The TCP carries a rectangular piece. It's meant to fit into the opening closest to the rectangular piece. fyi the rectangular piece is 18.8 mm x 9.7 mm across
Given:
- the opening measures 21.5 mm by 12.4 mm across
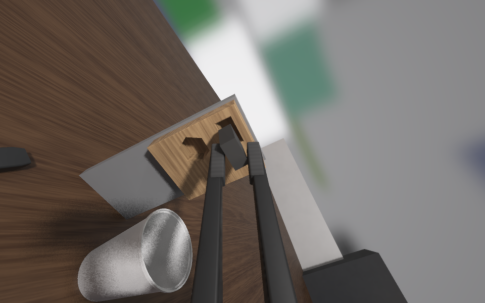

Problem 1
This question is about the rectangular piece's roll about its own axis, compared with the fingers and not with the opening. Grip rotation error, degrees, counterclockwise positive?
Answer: +25°

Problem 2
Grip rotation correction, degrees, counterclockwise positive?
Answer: -25°

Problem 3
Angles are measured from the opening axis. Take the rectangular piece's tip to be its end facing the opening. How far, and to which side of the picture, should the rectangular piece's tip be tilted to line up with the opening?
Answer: 5° to the right

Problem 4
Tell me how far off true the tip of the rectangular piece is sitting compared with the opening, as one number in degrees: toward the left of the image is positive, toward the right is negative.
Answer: 5°

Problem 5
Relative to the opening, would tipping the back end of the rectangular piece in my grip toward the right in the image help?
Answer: No

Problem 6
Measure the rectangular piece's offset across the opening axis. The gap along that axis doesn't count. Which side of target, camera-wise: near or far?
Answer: Far.

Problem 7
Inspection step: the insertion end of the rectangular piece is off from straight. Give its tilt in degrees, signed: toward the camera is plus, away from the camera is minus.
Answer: -4°
